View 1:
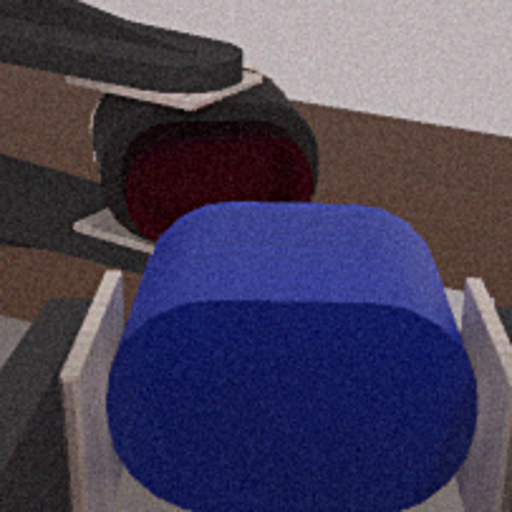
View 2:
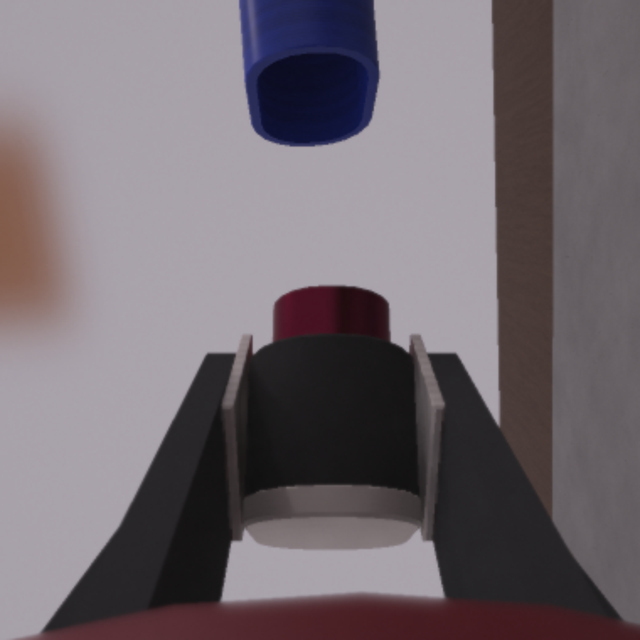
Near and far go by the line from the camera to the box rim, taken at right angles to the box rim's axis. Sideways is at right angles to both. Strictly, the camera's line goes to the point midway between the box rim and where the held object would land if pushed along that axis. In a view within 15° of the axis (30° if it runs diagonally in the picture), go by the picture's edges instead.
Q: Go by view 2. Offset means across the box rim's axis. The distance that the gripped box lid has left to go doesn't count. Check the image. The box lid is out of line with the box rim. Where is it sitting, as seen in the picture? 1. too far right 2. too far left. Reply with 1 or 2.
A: 2
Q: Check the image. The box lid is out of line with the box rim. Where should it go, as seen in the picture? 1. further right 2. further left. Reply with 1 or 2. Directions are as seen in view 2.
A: 1
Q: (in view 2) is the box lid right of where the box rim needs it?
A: no
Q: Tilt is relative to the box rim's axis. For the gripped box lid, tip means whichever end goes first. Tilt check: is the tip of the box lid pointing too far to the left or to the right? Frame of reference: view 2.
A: right
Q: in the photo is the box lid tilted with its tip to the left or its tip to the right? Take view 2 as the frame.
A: right
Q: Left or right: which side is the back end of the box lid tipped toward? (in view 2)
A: Left
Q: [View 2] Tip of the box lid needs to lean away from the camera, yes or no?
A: No
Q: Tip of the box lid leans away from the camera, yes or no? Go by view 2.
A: Yes
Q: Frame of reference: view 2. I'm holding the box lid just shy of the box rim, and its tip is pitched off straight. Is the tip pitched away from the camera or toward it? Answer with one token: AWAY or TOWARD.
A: AWAY
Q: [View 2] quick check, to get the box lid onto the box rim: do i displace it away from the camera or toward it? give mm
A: toward the camera, 1 mm
